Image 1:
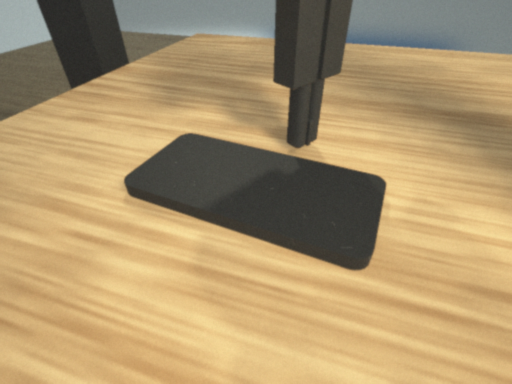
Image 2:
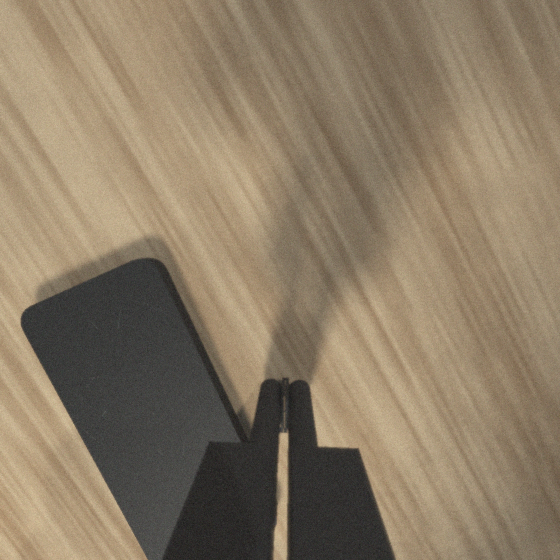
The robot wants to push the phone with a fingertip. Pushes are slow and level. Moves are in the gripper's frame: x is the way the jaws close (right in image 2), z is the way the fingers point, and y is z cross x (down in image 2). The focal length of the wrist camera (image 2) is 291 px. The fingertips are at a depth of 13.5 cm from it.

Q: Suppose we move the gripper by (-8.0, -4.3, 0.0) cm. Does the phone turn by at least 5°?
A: Yes.
